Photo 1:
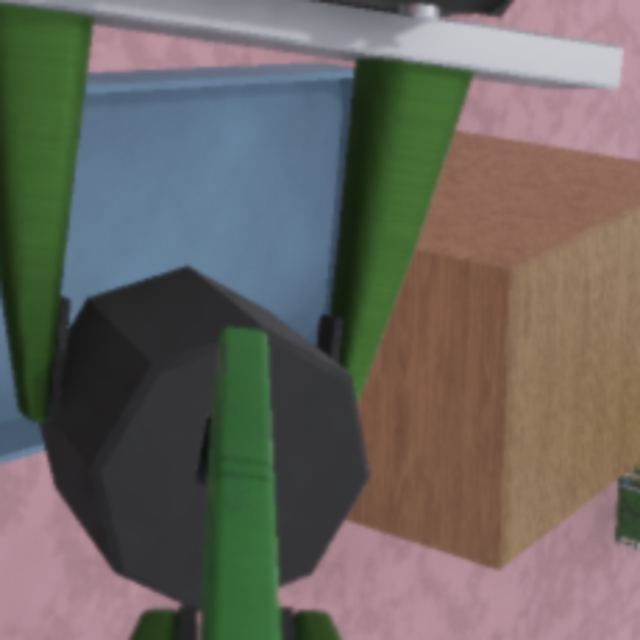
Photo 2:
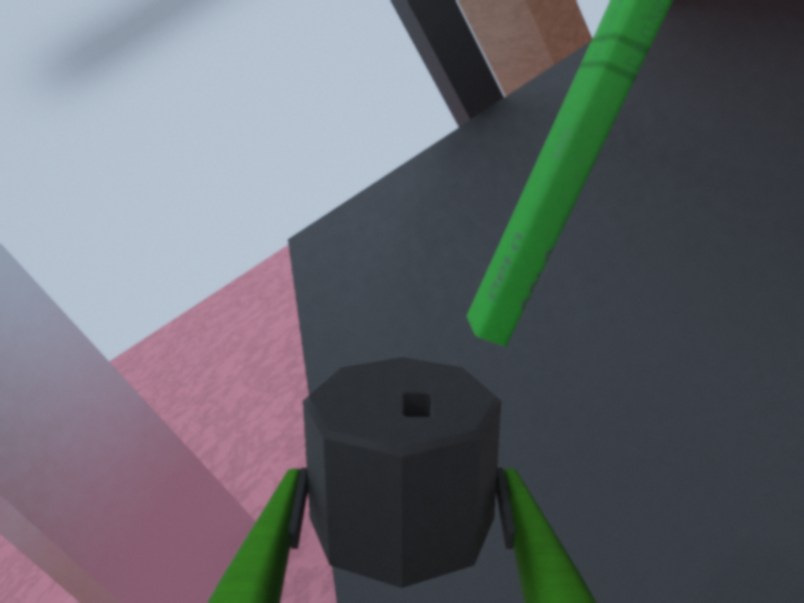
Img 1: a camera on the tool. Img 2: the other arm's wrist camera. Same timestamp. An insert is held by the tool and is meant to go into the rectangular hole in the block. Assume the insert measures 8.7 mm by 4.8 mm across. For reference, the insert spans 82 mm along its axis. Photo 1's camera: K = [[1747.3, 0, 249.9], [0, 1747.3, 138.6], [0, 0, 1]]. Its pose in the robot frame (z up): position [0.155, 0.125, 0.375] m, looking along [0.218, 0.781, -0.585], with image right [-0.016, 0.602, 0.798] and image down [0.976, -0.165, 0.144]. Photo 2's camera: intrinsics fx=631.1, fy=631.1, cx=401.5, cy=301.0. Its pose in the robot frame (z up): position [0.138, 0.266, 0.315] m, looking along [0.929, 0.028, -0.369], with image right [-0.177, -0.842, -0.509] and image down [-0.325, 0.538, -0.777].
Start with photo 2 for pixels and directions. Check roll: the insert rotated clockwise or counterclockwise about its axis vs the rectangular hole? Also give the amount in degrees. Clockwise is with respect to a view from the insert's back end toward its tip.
3° counterclockwise

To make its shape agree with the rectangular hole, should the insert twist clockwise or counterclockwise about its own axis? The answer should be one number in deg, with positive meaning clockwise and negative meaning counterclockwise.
3

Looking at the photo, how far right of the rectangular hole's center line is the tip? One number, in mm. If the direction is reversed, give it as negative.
10.5

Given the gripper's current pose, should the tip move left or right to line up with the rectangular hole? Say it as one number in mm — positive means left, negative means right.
10.5

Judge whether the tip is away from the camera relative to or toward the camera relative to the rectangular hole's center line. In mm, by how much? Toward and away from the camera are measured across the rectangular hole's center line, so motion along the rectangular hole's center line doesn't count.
15.8 mm toward

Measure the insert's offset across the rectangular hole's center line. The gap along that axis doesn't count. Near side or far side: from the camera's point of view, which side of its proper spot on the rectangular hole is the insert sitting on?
Near side

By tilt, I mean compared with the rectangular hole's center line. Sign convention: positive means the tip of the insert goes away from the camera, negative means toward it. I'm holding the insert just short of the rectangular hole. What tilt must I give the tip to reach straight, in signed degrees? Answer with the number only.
4

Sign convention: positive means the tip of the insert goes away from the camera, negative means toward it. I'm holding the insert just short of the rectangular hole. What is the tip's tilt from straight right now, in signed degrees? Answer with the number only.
-4
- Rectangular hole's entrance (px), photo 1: (221, 450)
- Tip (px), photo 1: (239, 369)
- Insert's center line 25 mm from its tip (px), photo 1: (238, 457)
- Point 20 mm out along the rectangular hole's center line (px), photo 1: (288, 520)
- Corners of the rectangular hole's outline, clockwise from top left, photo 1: (208, 413), (248, 415), (234, 487), (194, 486)
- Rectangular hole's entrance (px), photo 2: (417, 403)
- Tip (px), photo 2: (486, 330)
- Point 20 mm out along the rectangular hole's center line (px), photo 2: (418, 297)
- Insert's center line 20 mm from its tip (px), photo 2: (547, 199)
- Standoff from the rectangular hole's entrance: 20.7 mm
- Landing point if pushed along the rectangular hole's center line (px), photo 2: (480, 455)
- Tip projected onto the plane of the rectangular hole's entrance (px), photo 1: (172, 309)

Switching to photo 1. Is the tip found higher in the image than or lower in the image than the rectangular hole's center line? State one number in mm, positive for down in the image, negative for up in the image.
-18.0

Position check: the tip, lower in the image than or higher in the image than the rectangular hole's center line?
Higher
